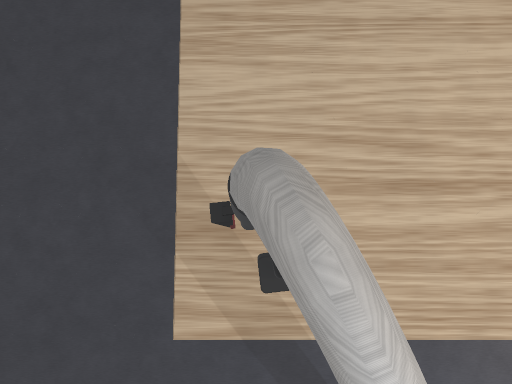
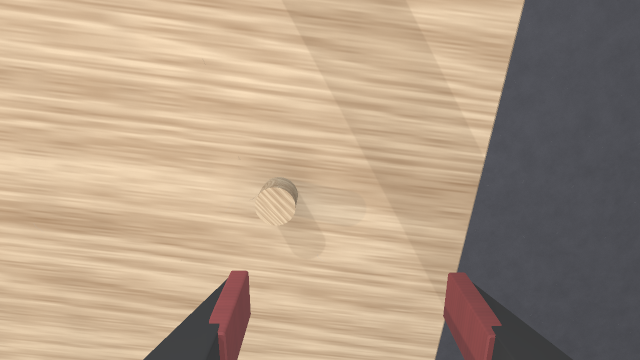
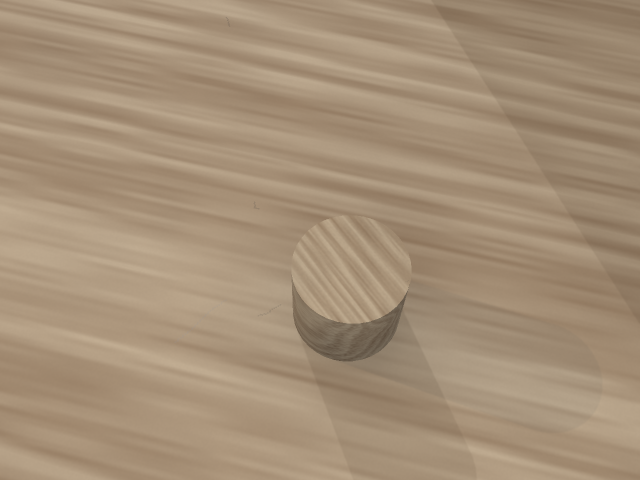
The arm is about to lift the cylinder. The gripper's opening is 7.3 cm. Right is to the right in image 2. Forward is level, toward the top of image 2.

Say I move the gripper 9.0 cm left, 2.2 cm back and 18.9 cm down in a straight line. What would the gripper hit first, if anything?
The cylinder
